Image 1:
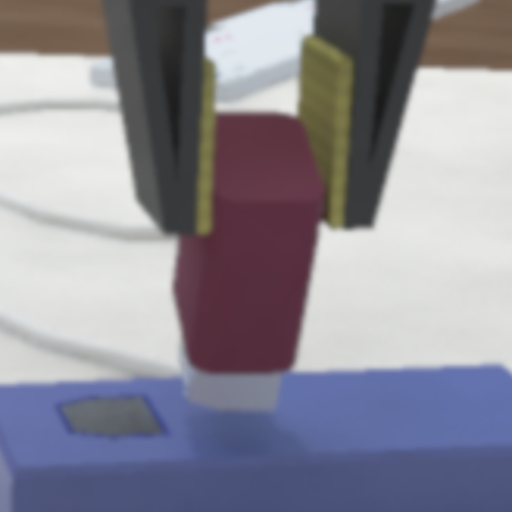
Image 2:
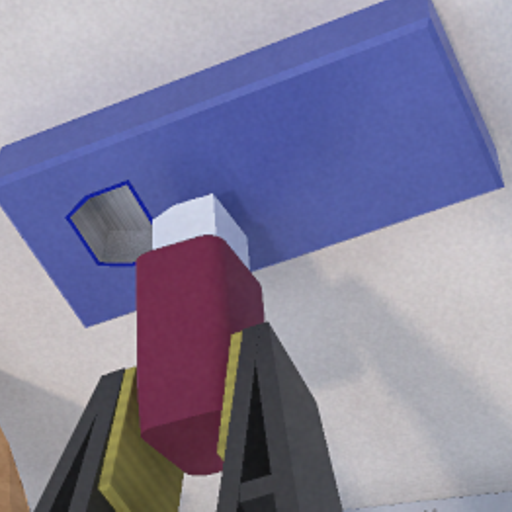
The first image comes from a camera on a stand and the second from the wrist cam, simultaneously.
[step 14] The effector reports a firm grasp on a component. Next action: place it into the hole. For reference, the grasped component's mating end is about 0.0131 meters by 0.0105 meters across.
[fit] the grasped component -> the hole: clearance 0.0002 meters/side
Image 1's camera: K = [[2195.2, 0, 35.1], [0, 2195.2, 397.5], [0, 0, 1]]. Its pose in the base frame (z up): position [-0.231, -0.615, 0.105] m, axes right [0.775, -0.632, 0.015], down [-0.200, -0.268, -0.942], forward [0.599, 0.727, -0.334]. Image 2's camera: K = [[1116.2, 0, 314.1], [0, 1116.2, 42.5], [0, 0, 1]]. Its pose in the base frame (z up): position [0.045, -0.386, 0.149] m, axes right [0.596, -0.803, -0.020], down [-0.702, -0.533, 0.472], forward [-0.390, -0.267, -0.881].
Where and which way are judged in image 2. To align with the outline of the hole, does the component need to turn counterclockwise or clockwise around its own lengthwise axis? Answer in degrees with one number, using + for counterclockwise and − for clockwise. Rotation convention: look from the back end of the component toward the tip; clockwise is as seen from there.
4
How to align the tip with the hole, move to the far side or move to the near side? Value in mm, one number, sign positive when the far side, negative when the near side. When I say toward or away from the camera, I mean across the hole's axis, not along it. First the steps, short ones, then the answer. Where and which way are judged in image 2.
Image 2: tip at [197, 224], hole at [116, 229]
Image 1: tip at [224, 378], hole at [110, 416]
Let g be the gap along the axis, d the offset away from image 2's camera, and s the offset to the right in image 2
s ≈ 11.8 mm
In image 2 it looks -3.6 mm out along the axis: 0.63 g + 0.78 d - 0.04 s = -3.6
In image 1 it looks 5.2 mm out along the axis: 0.94 g - 0.31 d - 0.15 s = 5.2
Solving: g = 4.8 mm, d = -7.9 mm
Final answer: 7.9
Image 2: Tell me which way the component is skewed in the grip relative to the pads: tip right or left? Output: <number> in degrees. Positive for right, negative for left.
1
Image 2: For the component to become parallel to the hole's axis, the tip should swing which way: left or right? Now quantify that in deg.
right, 12°
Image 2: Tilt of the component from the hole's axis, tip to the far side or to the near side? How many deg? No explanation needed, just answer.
near side, 17°
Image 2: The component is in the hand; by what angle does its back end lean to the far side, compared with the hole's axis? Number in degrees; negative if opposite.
17
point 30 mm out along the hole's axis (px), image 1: [116, 181]
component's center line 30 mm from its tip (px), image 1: [255, 180]
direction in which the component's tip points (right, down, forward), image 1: [-0.06, 0.76, 0.65]
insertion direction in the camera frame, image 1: [-0.02, 0.94, 0.33]
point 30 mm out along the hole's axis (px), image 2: [75, 371]
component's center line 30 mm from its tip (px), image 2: [208, 418]
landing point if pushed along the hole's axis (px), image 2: [201, 204]
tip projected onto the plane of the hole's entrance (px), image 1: [222, 414]
